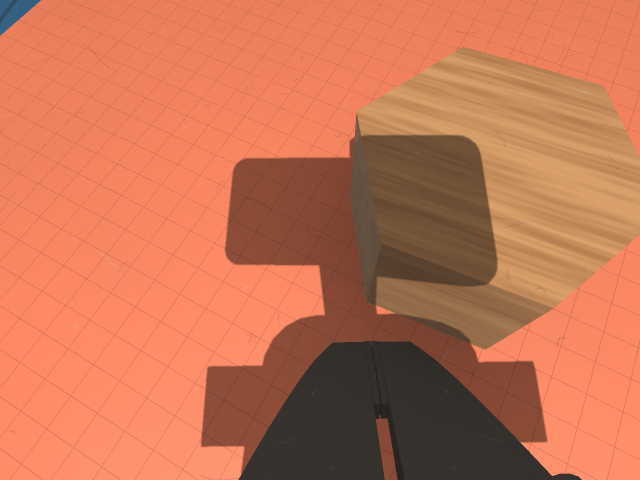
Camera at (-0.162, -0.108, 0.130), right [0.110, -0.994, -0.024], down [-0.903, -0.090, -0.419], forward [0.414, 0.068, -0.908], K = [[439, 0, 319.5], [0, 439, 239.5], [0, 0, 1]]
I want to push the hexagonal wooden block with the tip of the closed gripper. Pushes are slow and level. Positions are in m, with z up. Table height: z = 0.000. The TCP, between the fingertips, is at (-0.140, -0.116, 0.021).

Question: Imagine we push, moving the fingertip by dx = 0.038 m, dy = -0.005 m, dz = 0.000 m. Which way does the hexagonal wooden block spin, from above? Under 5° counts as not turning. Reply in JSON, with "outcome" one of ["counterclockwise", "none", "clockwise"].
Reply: {"outcome": "clockwise"}

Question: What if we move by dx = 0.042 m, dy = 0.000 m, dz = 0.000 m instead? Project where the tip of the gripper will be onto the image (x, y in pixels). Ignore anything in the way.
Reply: (379, 199)

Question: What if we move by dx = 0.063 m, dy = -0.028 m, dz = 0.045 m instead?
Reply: (544, 15)

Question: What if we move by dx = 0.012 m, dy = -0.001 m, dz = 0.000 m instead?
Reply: (378, 303)

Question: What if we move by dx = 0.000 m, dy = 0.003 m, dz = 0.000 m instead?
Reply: (357, 346)

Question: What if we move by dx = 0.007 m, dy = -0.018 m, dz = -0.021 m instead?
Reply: (427, 343)
